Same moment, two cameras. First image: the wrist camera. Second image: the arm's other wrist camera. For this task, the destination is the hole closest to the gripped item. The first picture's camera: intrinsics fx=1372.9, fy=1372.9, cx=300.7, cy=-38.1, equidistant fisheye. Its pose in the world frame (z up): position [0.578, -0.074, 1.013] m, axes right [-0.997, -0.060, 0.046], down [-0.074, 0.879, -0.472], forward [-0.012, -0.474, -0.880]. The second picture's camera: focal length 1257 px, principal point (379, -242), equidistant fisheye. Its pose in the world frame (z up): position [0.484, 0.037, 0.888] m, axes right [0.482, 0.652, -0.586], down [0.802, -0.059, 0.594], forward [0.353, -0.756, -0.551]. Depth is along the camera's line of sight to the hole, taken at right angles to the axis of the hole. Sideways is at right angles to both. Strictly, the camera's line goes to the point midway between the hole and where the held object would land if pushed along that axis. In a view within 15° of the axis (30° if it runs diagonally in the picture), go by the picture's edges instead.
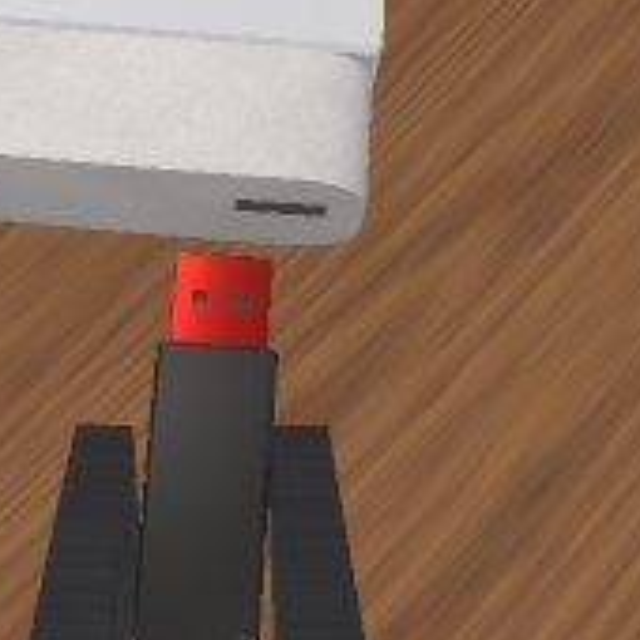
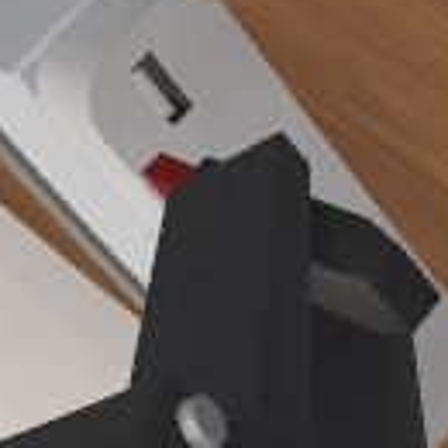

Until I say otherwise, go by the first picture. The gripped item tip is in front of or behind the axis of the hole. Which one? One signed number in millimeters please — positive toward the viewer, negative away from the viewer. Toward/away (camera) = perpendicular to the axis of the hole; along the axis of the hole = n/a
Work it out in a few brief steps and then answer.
The first picture: tip at (225, 259), hole at (280, 208)
The second picture: tip at (173, 187), hole at (161, 89)
Let g be the gap along the axis, d the offset away from the first picture's camera, and s the offset to the right in the first picture
s ≈ -6.7 mm
In the first picture it looks 7.0 mm out along the axis: 0.95 g + 0.31 d + 0.01 s = 7.0
In the second picture it looks 13.8 mm across the axis (down is positive): -0.86 d - 0.51 s = 13.8
Solving: g = 11.4 mm, d = -12.1 mm
Answer: 12.1

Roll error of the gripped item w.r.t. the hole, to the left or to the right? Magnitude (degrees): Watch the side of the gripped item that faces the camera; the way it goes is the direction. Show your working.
Across its tip, its midline runs from (177, 255) to (273, 263)
Matched to the hole, that would run from (177, 255) to (273, 263)
So it's rolled about 0°
Answer: 0 degrees

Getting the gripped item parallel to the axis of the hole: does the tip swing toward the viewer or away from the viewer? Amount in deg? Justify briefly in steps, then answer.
If it were straight, the gripped item would be seen about 74° from end-on
It's seen about 73° from end-on
Its back end leans 74 - 73 = 1° toward the viewer, so its tip points away from the viewer
Answer: toward, 1 degree

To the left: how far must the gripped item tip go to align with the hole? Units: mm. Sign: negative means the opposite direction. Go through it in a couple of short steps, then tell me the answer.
Tip at (225, 259), hole at (280, 208)
Gap along the axis ≈ 11.3 mm
Pushed straight in, it lands at (232, 175)
Its miss has a component of 50.7 px to the left
Scale that way ≈ 7.55 px/mm
Offset = 50.7 / 7.55 = 6.7 mm
Answer: -6.7
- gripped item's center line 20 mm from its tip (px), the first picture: (212, 414)
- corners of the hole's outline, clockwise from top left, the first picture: (235, 199), (327, 205), (325, 216), (235, 210)
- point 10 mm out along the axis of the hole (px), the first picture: (275, 278)
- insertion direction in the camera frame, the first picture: [0.06, -0.88, 0.47]
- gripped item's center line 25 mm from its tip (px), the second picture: (268, 231)
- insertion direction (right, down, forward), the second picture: [-0.65, 0.06, 0.76]
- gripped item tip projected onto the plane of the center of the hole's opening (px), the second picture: (135, 172)
